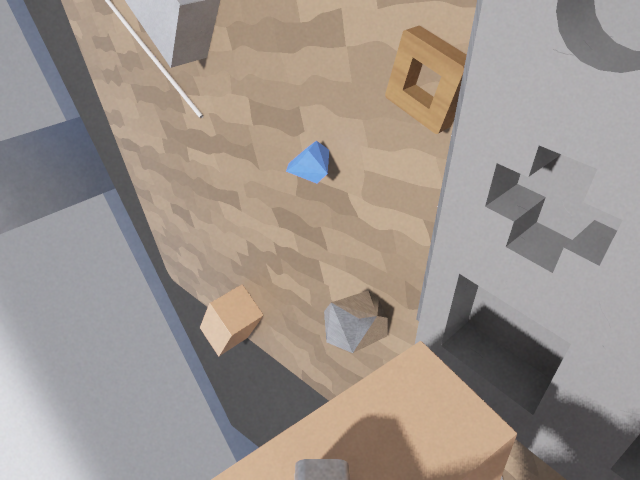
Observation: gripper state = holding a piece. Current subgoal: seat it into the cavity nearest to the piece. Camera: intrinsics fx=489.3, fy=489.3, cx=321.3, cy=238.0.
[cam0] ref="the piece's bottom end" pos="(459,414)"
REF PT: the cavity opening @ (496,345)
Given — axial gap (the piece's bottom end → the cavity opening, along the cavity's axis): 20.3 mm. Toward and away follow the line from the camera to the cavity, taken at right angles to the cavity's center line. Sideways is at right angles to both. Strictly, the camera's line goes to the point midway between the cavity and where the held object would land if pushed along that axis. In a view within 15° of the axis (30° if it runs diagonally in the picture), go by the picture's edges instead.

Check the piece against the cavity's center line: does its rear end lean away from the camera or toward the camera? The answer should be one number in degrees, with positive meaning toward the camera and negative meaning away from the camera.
-7.3
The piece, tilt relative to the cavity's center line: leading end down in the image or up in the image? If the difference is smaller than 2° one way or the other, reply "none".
Down
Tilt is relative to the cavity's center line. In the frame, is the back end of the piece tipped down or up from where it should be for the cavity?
up
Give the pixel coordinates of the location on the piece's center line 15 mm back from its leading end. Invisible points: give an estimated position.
(409,453)
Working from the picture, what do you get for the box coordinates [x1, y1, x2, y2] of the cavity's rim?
[440, 273, 571, 415]
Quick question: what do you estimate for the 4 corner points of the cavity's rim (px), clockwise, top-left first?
(459,273), (571,344), (533,415), (440,345)
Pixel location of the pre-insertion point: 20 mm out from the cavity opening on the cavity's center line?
(447,392)
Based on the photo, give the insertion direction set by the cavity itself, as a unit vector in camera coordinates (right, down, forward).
[0.74, -0.43, 0.51]
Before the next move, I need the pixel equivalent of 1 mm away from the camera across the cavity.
2.5
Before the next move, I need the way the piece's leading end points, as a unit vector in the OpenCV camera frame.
[0.83, -0.43, 0.36]
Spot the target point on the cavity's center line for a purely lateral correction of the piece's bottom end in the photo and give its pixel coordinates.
(446,393)
